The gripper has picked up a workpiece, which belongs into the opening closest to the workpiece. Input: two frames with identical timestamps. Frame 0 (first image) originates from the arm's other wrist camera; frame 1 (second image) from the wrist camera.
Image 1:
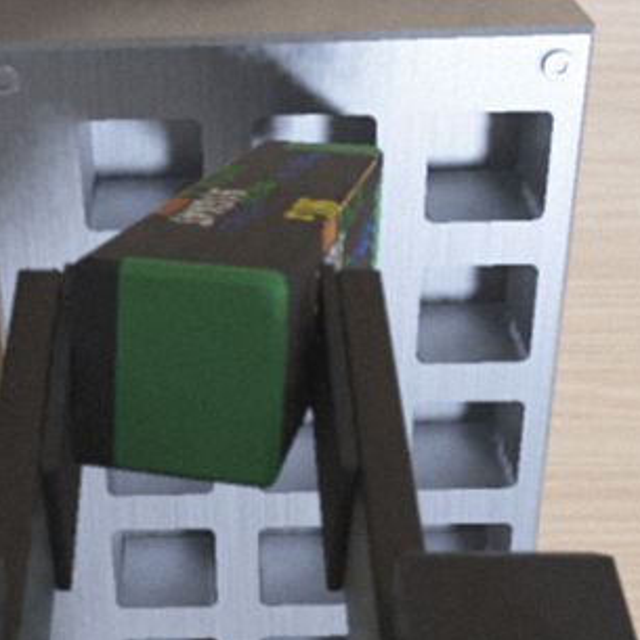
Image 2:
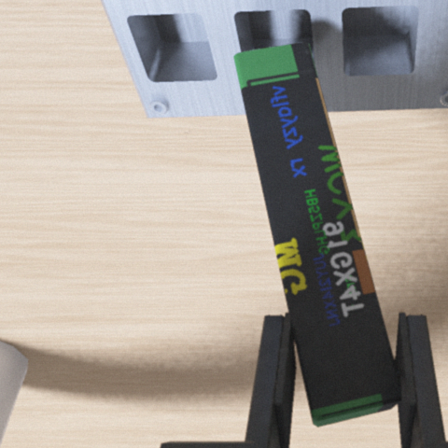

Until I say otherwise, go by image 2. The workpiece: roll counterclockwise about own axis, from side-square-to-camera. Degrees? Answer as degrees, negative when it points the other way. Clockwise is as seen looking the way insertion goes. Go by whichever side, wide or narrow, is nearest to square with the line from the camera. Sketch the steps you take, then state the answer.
Across its tip, its midline runs from x=241, y=76 to x=306, y=65
Square to the camera, that would run from x=241, y=78 to x=306, y=63
So it's rolled about 4° clockwise
=> -4

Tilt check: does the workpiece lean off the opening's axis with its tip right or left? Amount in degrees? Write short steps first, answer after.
Tip at x=273, y=70
50 mm back along its center line: x=318, y=254
If it were straight, that would be at x=257, y=224
The difference has a component of 67.2 px right
At about 4.83 px/mm, that's 67.2 / 4.83 = 13.9 mm
Its rear end leans asin(13.9 / 50) = 16° that way, so its tip points left
=> left, 16 degrees

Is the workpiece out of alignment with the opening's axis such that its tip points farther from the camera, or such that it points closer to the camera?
closer

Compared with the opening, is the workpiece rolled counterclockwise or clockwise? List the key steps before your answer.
Across its tip, its midline runs from x=241, y=76 to x=306, y=65
Matched to the opening, that would run from x=241, y=77 to x=306, y=64
So it's rolled about 2° clockwise
=> clockwise
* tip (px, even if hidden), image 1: x=319, y=202
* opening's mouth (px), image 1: x=314, y=172
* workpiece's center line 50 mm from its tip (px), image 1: x=254, y=278
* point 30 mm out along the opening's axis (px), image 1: x=331, y=268
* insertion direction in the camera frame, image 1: [0.01, -0.44, 0.90]
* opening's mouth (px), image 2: x=276, y=46
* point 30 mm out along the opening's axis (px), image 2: x=268, y=121
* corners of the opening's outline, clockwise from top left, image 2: x=232, y=11, x=310, y=8, x=316, y=77, x=246, y=79
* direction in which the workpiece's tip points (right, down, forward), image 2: [-0.23, -0.92, 0.30]
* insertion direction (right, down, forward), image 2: [-0.01, -0.82, 0.58]
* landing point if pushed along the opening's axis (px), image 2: x=276, y=46
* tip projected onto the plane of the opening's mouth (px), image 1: x=314, y=172
